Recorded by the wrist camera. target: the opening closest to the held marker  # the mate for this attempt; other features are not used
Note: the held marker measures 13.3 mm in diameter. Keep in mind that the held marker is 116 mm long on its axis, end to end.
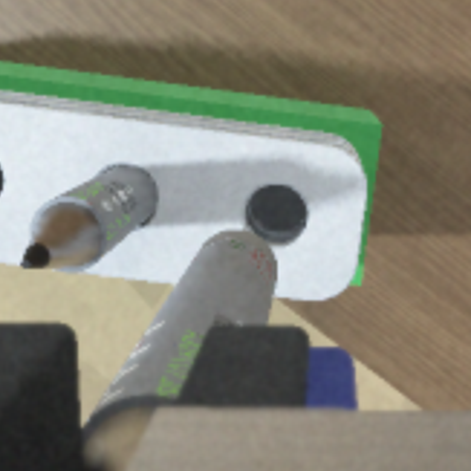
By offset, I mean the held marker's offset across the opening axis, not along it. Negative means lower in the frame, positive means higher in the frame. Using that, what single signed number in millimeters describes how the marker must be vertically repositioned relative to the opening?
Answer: -1.0 mm
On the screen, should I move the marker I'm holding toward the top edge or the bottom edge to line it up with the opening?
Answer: bottom
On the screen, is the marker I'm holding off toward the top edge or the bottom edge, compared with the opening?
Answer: top
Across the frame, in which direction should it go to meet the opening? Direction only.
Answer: right
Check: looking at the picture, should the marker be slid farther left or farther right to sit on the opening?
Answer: Farther right
